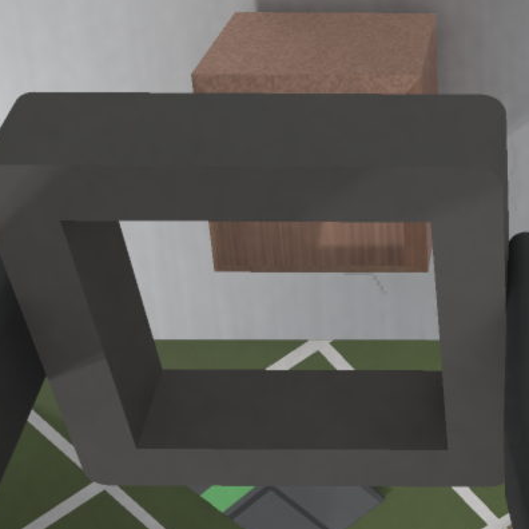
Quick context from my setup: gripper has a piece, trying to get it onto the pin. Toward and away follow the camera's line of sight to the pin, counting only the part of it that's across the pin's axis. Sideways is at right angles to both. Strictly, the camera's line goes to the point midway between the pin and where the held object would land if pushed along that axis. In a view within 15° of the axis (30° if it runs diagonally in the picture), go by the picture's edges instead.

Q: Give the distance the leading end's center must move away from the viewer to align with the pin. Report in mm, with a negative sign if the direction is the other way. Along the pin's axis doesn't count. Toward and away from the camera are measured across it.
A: -2

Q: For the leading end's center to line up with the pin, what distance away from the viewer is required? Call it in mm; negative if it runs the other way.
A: -2

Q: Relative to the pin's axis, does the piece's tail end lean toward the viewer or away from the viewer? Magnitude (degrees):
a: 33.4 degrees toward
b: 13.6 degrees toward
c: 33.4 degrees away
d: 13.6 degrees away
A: d

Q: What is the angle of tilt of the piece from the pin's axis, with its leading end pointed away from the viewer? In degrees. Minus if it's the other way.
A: -13.6

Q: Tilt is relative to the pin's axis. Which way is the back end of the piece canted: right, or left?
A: It's canted right.

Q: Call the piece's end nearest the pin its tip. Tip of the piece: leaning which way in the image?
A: Left

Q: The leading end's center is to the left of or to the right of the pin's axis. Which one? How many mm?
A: 1 mm right

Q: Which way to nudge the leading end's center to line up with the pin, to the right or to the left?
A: Left

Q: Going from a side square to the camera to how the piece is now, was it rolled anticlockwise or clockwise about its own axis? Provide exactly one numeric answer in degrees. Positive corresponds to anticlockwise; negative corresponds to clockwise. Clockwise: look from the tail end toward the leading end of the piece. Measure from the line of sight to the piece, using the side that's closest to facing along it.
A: 16.7

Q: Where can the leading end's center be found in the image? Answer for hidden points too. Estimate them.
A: (290, 266)

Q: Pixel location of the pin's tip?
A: (310, 186)

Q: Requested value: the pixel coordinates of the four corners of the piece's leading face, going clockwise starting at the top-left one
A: (10, 89), (506, 92), (513, 407), (117, 405)

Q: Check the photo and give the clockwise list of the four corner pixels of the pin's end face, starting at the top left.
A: (209, 102), (397, 103), (405, 265), (227, 265)

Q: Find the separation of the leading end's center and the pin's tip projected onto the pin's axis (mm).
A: 11
